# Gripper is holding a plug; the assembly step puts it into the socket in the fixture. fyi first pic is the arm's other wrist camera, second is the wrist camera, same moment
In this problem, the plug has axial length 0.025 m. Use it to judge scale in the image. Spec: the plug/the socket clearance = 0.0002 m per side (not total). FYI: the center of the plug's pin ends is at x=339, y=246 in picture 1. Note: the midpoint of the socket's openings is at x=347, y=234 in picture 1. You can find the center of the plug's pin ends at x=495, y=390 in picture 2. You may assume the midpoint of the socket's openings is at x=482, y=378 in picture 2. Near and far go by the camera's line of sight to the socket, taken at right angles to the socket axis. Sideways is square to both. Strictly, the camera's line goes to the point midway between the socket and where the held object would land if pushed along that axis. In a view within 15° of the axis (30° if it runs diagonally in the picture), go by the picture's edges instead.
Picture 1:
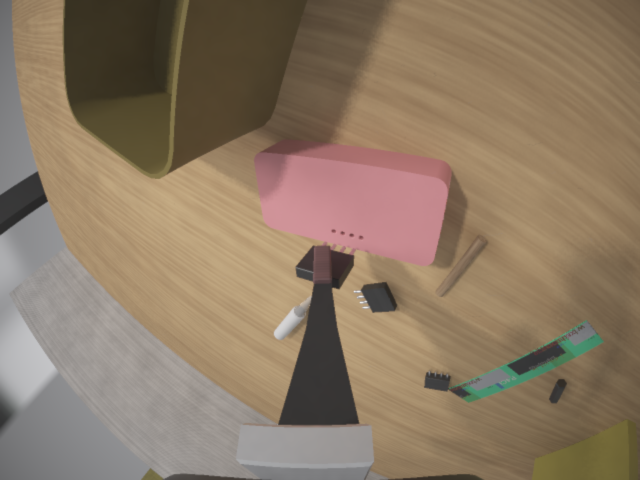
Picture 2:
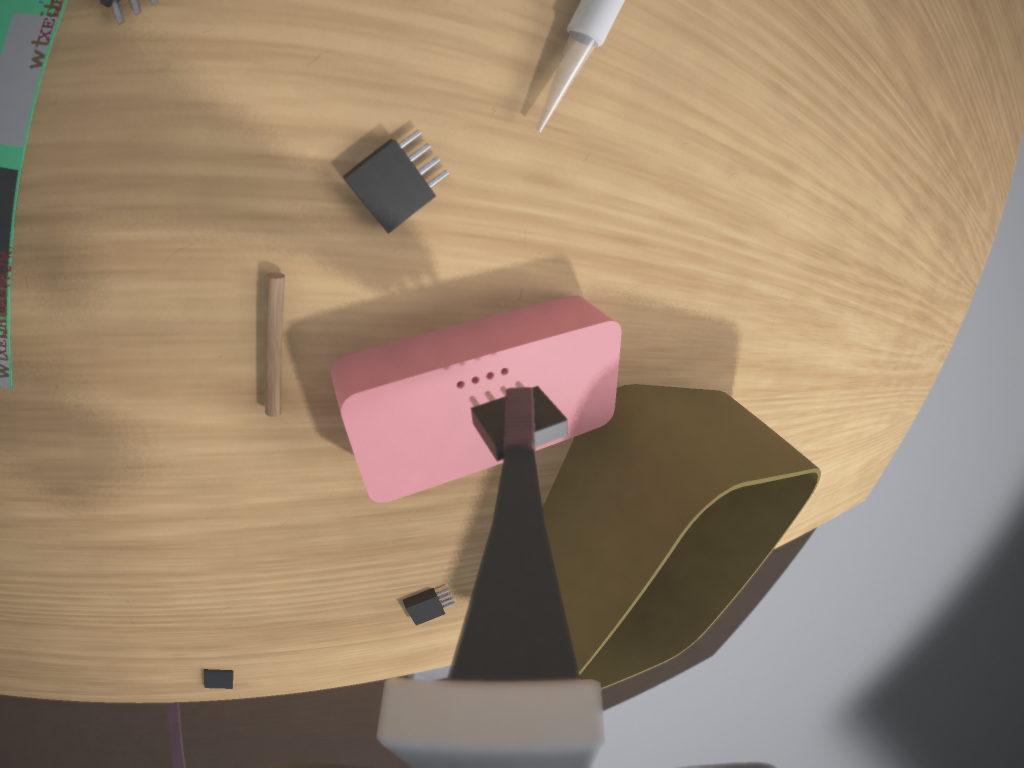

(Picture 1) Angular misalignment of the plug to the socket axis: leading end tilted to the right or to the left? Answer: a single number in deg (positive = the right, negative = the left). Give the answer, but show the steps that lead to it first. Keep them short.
Leading end at x=339, y=246
10 mm back along its center line: x=331, y=258
If it were straight, that would be at x=331, y=258
The difference has a component of 0.0 px to the left
At about 2.12 px/mm, that's 0.0 / 2.12 = 0.0 mm
Its rear end leans asin(0.0 / 10) = 0° that way
Final answer: 0

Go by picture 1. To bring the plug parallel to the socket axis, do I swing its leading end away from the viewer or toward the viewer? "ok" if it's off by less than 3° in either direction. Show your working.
If it were straight, the plug would be seen about 43° from end-on
It's seen about 43° from end-on
Its rear end leans 43 - 43 = 0°
Final answer: ok

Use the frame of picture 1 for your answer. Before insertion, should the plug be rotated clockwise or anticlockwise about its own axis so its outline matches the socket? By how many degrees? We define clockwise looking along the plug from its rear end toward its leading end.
1° clockwise

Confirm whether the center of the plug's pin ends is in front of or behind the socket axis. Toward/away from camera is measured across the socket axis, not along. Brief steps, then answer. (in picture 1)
Picture 1: leading end at x=339, y=246, socket at x=347, y=234
Picture 2: leading end at x=495, y=390, socket at x=482, y=378
Let g be the gap along the axis, d the offset away from picture 1's camera, and s the offset to the right in picture 1
s ≈ 0.2 mm
In picture 1 it looks 6.9 mm out along the axis: 0.65 g + 0.76 d = 6.9
In picture 2 it looks 5.4 mm out along the axis: 0.63 g - 0.47 d - 0.62 s = 5.4
Solving: g = 9.5 mm, d = 1.0 mm
Final answer: Behind
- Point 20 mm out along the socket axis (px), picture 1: x=331, y=257
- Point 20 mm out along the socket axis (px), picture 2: x=509, y=413
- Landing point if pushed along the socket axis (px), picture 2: x=483, y=375
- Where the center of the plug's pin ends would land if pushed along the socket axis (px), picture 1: x=346, y=236
